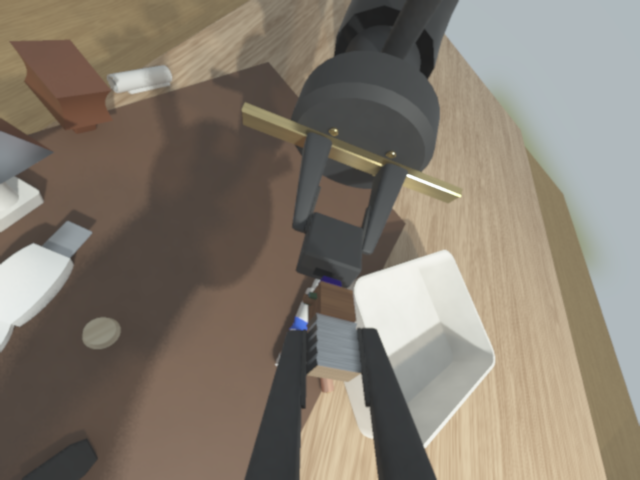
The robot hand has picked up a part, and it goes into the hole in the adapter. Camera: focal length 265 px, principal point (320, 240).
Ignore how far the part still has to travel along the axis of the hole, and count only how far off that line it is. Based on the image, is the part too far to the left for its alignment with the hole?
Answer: No
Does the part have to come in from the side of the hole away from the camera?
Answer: Yes
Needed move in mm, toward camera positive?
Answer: 2.6 mm
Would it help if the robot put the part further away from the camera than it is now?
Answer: No
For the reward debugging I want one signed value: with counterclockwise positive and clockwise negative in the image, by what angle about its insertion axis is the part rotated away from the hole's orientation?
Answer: -7°
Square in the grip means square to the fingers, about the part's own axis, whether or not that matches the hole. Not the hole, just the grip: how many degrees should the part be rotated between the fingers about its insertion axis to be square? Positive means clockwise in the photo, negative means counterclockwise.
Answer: -28°
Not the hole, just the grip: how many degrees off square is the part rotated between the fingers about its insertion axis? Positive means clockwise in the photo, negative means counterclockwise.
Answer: 28°
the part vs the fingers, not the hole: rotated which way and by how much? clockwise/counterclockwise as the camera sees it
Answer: clockwise, 28°
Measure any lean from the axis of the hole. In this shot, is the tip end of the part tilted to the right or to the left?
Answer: It's tilted to the left.
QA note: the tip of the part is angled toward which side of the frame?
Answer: Left
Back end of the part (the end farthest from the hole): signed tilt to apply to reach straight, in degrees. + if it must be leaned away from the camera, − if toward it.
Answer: 3°
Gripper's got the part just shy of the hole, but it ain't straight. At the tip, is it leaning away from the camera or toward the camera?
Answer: Away
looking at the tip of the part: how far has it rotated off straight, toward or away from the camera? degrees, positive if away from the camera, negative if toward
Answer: +3°
